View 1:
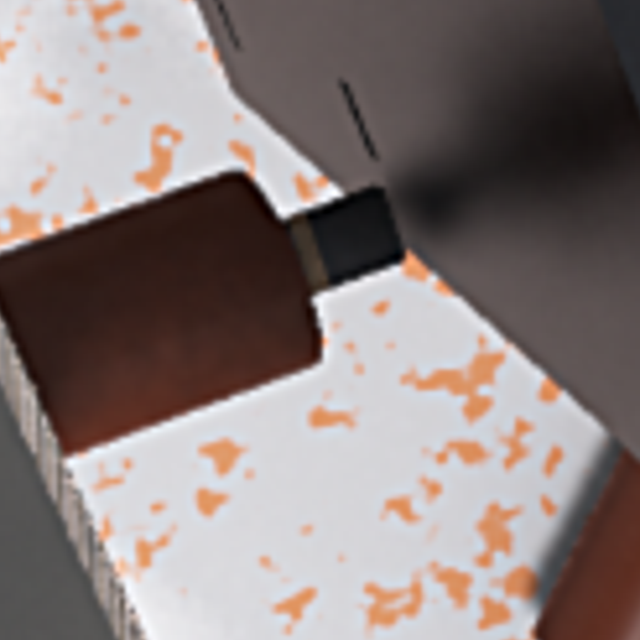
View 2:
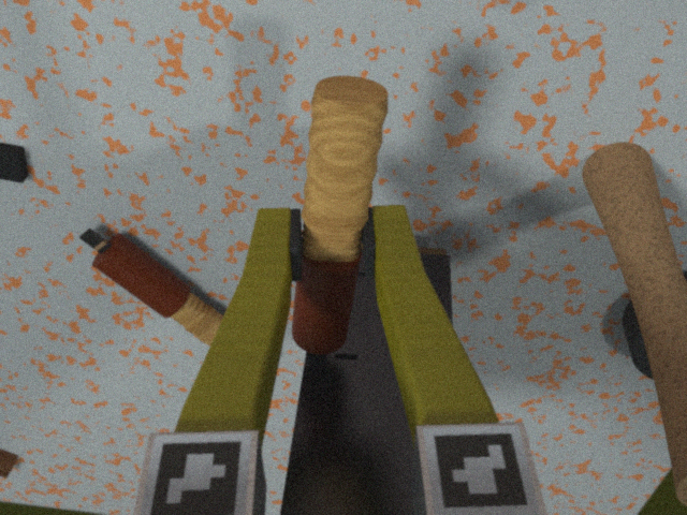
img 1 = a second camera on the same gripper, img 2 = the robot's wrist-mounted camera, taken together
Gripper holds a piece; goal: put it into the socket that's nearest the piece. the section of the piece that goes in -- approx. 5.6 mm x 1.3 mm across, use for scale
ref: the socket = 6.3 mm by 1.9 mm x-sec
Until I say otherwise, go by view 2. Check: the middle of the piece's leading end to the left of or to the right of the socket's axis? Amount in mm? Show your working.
Leading end at (316, 352), socket at (346, 356)
Gap along the axis ≈ 0.4 mm
Pushed straight in, it lands at (316, 353)
Its miss has a component of 29.8 px to the left
Scale that way ≈ 3.68 px/mm
Offset = 29.8 / 3.68 = 8.1 mm
=> 8.1 mm left

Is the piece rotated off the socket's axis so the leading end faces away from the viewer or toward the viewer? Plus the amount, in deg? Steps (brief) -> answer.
Leading end at (316, 352)
50 mm back along its center line: (334, 221)
If it were straight, that would be at (314, 207)
The difference has a component of 11.8 px toward the viewer
At about 2.81 px/mm, that's 11.8 / 2.81 = 4.2 mm
Its back end leans asin(4.2 / 50) = 5° that way, so its leading end points away from the viewer
=> 5° away

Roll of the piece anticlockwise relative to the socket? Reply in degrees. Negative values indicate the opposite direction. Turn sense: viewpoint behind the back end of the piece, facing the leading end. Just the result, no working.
6
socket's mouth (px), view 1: (358, 119)
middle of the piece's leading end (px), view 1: (392, 222)
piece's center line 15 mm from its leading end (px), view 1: (201, 291)
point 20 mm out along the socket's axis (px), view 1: (103, 230)
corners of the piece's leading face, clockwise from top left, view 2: (306, 350), (326, 351), (326, 355), (306, 354)
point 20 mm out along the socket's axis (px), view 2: (347, 305)
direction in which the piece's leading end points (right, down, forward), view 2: [-0.11, 0.68, 0.73]
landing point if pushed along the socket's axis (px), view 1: (398, 219)

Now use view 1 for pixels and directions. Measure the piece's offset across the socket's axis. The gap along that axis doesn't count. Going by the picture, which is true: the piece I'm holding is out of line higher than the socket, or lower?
lower
